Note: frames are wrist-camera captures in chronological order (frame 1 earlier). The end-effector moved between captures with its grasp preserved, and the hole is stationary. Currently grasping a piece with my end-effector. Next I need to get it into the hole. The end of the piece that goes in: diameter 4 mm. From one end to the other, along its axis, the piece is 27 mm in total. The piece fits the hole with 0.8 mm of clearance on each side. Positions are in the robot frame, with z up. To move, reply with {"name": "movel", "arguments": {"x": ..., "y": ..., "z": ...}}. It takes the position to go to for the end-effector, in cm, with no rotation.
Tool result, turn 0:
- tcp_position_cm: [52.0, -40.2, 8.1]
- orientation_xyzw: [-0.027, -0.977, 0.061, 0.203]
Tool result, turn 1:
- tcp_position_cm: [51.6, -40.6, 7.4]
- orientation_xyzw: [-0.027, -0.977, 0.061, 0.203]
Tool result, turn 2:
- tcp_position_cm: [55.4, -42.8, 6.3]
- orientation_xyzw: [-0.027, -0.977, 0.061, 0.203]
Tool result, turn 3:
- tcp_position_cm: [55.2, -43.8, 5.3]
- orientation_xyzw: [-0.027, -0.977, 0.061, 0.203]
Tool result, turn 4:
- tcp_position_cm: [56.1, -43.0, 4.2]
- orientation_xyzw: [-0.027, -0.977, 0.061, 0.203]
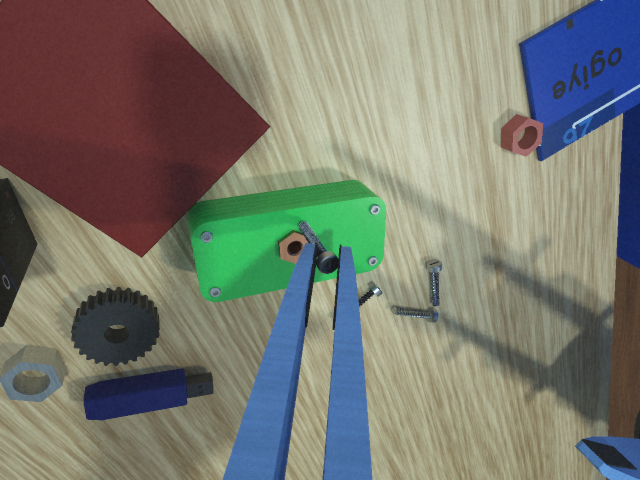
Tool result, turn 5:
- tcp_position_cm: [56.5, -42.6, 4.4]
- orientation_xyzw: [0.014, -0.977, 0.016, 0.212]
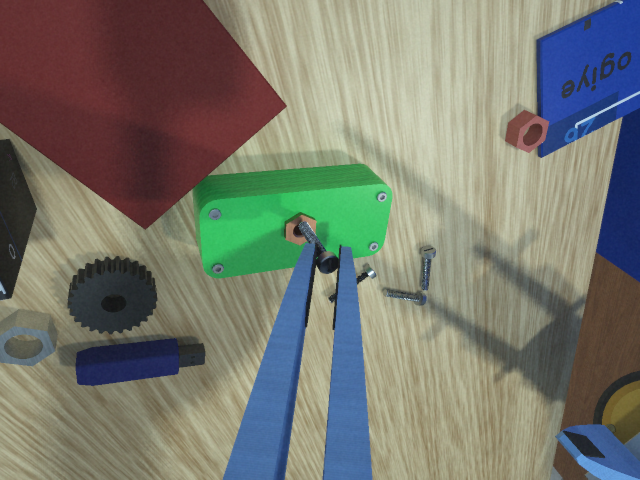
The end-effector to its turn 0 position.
{"name": "movel", "arguments": {"x": 52.0, "y": -40.2, "z": 8.1}}
